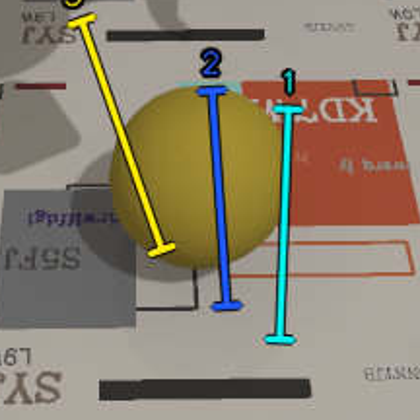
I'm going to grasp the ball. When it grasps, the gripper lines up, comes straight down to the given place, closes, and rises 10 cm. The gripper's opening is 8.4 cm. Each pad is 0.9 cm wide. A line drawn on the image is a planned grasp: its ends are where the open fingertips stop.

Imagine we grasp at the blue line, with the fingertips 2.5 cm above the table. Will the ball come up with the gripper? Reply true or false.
true
